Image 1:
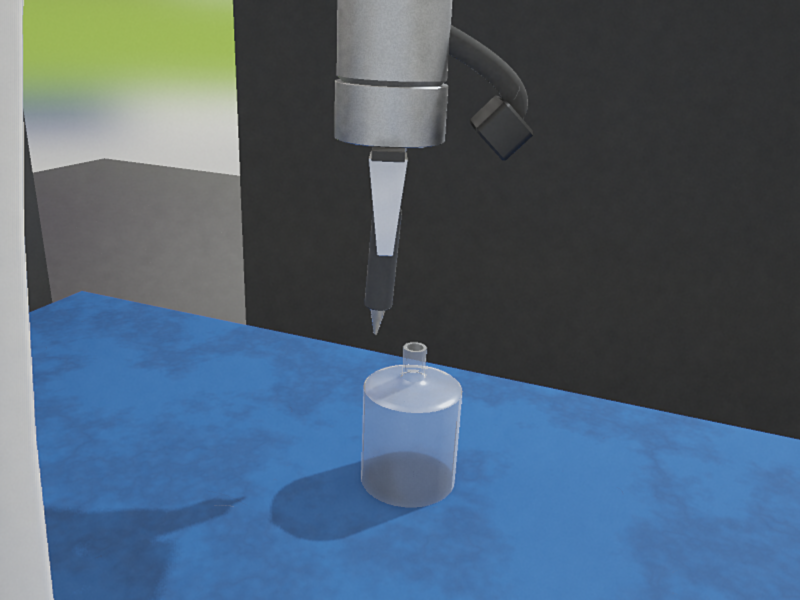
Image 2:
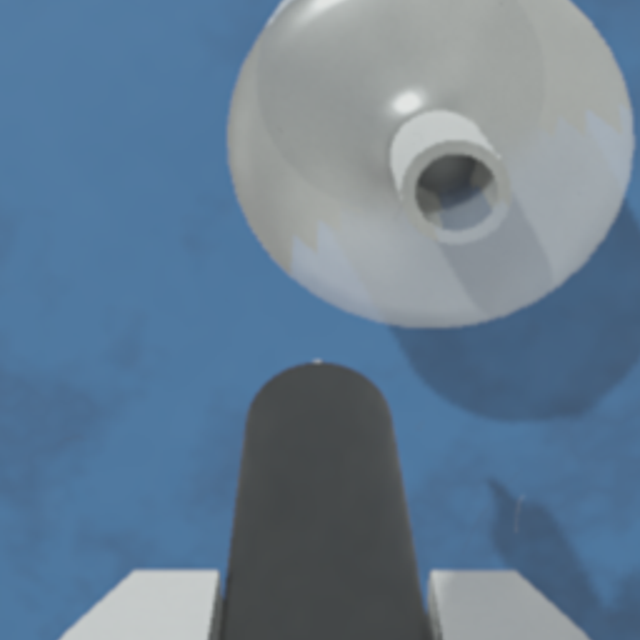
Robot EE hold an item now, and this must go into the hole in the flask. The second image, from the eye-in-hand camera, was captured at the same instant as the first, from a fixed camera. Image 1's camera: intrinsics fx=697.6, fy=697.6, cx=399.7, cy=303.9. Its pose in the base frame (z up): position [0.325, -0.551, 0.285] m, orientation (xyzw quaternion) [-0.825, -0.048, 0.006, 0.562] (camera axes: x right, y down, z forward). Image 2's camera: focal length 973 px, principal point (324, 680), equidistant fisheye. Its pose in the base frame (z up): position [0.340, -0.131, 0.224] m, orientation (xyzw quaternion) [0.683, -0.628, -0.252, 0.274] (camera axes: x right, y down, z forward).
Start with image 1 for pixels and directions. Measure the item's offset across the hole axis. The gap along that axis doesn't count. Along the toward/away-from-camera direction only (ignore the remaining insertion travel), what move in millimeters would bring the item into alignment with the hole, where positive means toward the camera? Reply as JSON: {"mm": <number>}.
{"mm": 18}
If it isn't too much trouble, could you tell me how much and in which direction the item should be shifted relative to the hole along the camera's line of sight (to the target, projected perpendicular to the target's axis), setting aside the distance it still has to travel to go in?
18 mm toward the camera
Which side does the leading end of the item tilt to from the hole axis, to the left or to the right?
Left
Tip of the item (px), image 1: (375, 333)
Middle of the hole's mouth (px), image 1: (415, 347)
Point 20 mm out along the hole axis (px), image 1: (416, 318)
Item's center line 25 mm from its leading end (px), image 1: (378, 298)
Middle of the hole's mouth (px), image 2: (456, 192)
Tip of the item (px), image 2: (317, 366)
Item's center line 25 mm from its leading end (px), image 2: (319, 445)
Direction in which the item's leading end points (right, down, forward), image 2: [-0.01, -0.65, 0.76]
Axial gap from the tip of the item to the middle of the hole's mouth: 0 mm
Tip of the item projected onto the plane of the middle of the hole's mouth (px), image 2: (317, 365)
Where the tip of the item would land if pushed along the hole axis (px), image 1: (375, 334)
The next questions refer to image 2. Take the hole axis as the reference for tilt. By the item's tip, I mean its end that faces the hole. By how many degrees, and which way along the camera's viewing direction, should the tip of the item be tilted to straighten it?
3° toward the camera
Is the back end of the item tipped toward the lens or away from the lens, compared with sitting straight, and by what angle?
Toward the lens, 3°
